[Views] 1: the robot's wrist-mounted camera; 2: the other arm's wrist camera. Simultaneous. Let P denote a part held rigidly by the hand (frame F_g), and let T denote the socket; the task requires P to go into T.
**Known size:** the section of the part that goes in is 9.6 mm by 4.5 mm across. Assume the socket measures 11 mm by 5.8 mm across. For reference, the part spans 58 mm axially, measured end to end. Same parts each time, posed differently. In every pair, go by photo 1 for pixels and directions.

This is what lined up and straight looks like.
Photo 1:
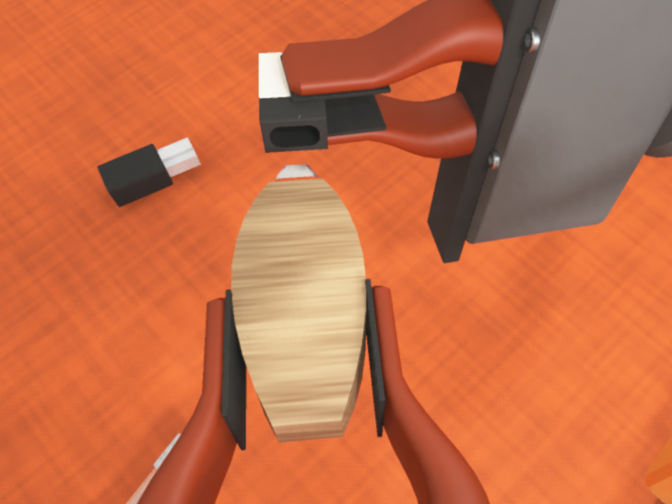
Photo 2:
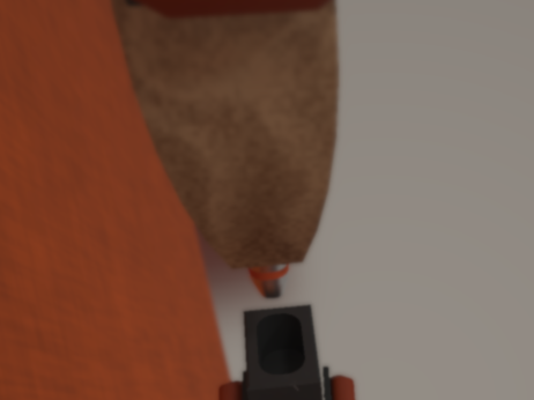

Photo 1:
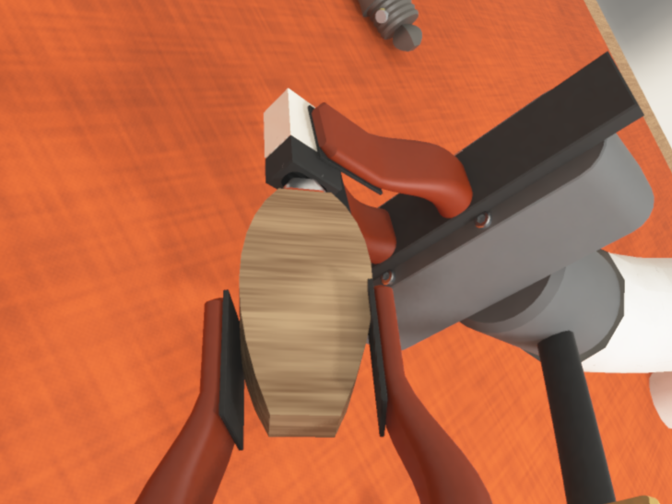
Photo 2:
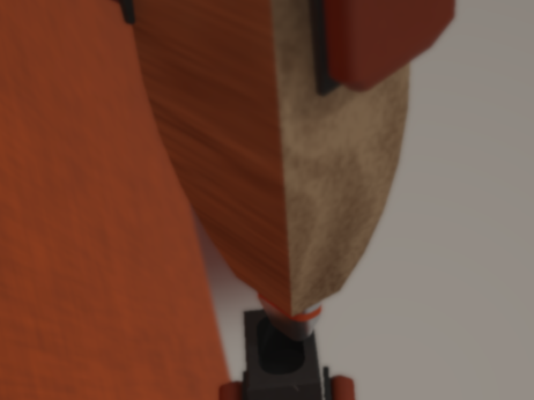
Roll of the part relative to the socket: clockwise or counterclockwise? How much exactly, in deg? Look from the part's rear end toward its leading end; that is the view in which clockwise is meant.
36° counterclockwise
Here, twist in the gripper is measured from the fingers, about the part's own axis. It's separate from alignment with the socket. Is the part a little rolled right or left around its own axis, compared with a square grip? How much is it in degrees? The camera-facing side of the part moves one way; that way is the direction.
10° right
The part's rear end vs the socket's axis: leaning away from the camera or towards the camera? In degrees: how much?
5° towards
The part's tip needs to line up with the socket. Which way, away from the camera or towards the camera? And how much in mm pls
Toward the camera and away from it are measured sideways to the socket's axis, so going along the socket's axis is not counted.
2.2 mm away

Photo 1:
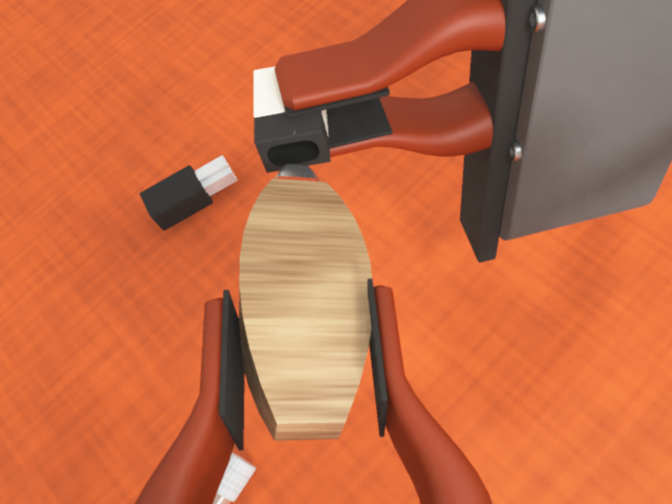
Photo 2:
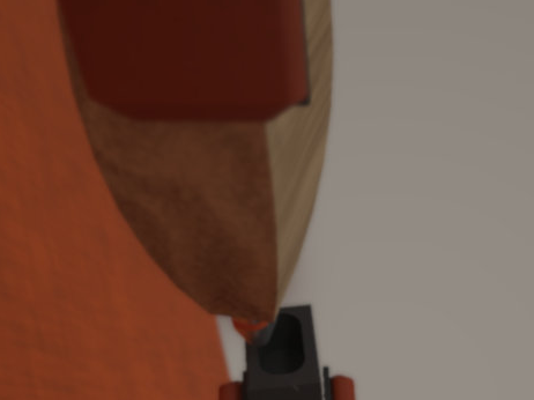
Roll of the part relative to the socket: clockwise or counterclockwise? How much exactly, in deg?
19° clockwise
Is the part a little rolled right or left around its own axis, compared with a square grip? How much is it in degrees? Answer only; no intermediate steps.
11° right
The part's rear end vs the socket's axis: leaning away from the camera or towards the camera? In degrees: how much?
0°
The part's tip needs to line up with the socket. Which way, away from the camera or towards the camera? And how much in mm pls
1.9 mm towards

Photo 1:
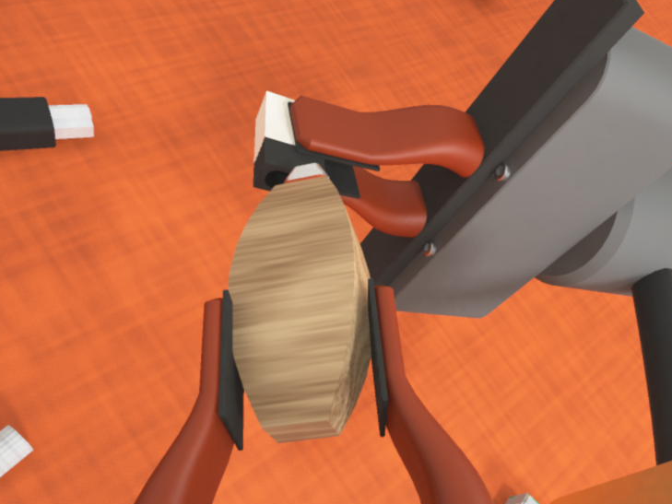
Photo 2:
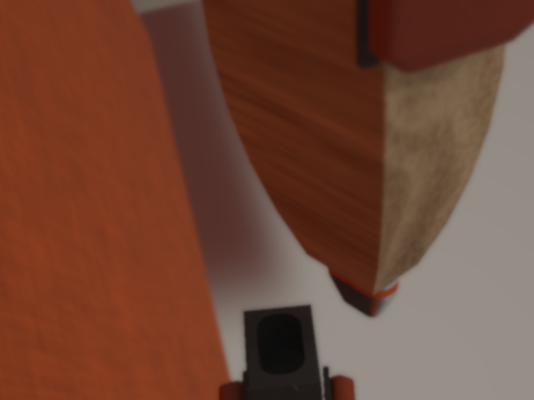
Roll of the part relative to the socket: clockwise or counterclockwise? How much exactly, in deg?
38° counterclockwise
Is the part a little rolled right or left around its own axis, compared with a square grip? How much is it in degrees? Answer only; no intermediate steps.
13° left
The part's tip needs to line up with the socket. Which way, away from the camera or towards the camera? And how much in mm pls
10.0 mm away
